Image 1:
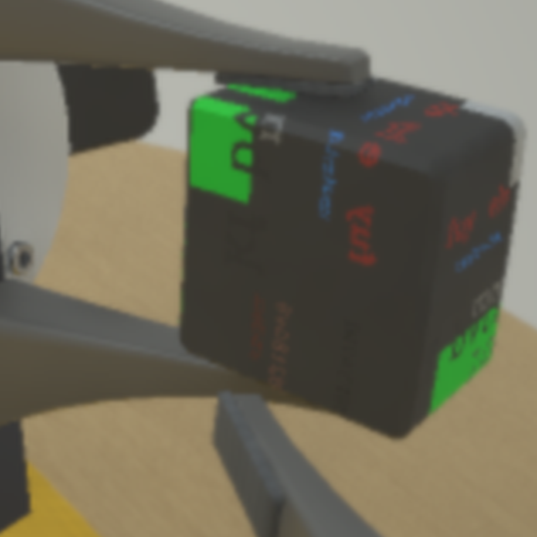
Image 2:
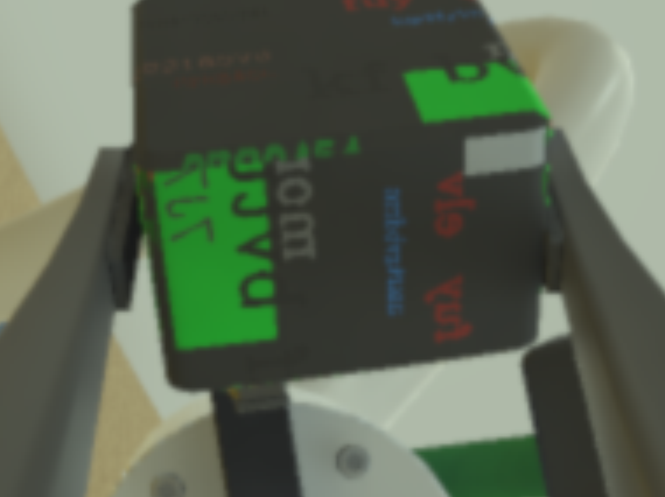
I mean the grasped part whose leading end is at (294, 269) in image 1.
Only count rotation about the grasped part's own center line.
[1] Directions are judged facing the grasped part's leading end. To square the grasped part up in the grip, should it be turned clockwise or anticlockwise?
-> Anticlockwise
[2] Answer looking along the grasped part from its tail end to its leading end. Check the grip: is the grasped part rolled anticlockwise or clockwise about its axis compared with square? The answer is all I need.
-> Anticlockwise
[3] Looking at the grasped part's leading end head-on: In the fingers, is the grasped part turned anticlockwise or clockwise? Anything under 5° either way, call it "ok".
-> Clockwise
